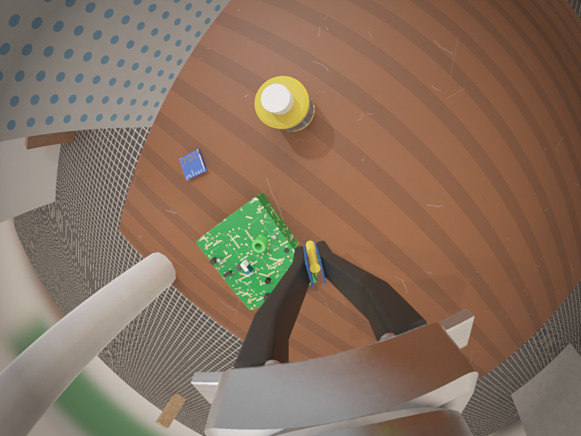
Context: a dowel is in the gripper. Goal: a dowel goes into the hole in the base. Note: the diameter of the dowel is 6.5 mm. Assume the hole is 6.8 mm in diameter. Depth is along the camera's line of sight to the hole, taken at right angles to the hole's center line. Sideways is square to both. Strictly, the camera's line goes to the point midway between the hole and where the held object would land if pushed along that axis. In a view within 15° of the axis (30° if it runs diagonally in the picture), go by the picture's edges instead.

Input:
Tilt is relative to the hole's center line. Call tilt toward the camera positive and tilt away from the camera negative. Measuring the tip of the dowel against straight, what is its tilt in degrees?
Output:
-9°
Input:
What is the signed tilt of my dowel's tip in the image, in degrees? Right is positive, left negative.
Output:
-9°
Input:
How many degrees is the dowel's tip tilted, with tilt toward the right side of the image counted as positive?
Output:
-9°
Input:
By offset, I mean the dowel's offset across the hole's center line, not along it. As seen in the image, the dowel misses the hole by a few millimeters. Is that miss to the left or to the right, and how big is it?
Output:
To the right, 36.3 mm
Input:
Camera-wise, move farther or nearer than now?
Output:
Farther
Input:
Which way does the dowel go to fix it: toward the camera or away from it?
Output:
Away from the camera, 26.0 mm.
